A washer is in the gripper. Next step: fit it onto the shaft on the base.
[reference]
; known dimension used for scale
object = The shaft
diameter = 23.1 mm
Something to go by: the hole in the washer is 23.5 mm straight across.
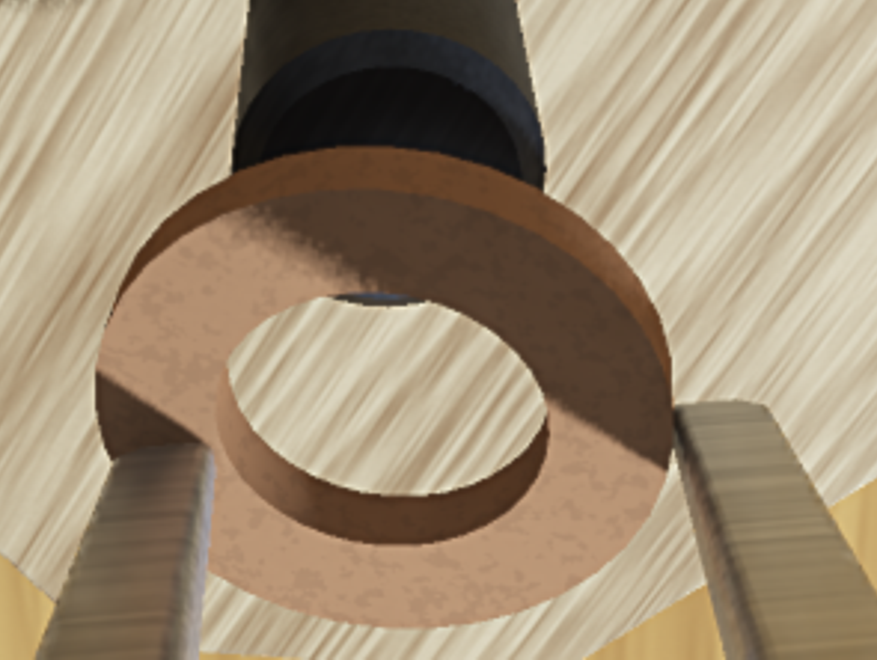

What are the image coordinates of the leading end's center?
(389, 376)

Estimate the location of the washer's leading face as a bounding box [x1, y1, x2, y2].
[111, 145, 671, 577]

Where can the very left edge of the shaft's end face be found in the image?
(257, 191)

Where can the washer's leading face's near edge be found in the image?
(374, 144)

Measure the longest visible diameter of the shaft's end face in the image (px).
264 px

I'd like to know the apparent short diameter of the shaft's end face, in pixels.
230 px

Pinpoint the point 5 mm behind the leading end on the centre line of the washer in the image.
(381, 424)

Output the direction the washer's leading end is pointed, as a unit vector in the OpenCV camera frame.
[0.08, -0.49, 0.87]

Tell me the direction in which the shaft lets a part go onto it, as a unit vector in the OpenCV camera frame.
[-0.05, -0.38, 0.92]

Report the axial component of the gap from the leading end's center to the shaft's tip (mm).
5 mm

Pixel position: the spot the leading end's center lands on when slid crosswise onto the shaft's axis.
(391, 224)

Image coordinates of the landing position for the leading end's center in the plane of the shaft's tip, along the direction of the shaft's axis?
(387, 333)

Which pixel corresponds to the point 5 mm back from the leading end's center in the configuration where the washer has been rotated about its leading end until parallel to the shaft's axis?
(390, 418)

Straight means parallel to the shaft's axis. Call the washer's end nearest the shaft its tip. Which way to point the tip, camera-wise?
Away from the camera.

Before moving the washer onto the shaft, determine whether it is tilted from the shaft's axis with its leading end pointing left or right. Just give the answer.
Right

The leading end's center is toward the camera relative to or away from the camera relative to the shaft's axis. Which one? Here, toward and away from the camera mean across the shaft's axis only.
Away

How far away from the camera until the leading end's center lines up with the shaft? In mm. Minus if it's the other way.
-13
